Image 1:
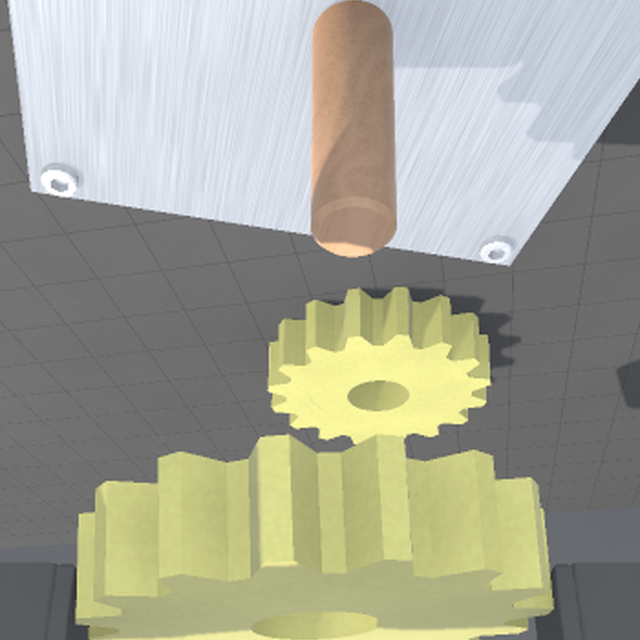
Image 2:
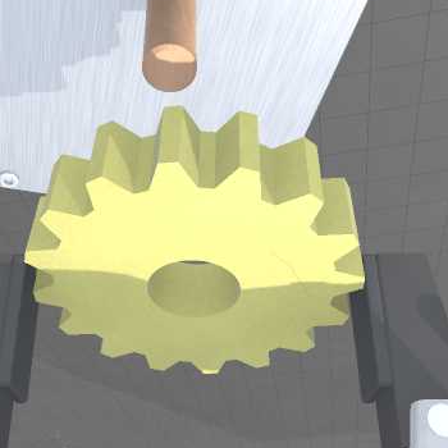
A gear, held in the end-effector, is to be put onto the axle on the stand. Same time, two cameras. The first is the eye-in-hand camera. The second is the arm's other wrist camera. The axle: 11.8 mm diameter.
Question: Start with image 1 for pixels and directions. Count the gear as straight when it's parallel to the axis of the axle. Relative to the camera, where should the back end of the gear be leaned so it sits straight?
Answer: Toward the camera

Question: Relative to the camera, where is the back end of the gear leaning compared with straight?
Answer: Away from the camera

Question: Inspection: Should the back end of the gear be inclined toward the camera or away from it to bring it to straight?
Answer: The back end should be inclined 2° toward the camera.

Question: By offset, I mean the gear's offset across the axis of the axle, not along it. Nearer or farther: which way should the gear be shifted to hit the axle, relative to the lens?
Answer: Farther

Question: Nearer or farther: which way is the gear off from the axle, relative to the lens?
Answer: Nearer

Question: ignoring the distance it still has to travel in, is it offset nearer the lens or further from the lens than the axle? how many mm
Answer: nearer the lens, 3 mm

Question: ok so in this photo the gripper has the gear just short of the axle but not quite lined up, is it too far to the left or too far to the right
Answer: too far to the left

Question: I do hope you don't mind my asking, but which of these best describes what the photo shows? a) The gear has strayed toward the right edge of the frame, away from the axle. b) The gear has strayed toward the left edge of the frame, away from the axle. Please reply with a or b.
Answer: b

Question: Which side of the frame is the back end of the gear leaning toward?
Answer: Right

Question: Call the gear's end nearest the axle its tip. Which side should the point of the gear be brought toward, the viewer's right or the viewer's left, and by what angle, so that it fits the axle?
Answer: The viewer's right, 2°

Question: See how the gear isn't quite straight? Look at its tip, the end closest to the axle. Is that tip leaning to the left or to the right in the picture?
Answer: Left
